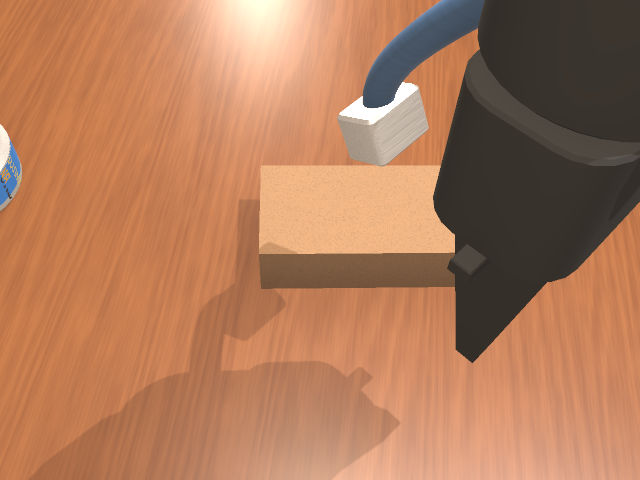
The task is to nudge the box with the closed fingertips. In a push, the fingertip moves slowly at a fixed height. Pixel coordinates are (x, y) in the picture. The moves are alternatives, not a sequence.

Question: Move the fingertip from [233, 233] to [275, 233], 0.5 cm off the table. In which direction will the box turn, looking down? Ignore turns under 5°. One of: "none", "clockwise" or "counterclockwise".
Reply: none

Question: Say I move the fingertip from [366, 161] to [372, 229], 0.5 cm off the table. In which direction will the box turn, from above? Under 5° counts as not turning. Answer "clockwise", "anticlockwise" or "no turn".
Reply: clockwise

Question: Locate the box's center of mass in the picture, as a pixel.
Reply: [364, 226]

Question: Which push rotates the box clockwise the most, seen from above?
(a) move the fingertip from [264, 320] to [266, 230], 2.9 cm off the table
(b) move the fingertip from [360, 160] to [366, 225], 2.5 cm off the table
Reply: (a)

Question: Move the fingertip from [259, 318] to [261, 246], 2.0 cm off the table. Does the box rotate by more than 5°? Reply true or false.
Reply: true

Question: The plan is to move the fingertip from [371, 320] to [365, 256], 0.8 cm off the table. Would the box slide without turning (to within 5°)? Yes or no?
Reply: Yes

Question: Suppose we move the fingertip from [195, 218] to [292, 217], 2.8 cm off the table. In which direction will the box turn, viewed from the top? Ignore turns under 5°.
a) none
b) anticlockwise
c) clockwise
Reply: a

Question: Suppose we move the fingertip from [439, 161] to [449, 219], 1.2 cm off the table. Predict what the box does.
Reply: It slides, and turns clockwise by about 20° (seen from above).

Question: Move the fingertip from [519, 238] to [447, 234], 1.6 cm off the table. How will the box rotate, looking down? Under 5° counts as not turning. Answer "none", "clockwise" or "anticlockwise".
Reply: none

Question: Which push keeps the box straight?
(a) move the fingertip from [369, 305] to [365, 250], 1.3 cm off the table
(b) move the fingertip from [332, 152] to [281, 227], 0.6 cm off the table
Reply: (a)
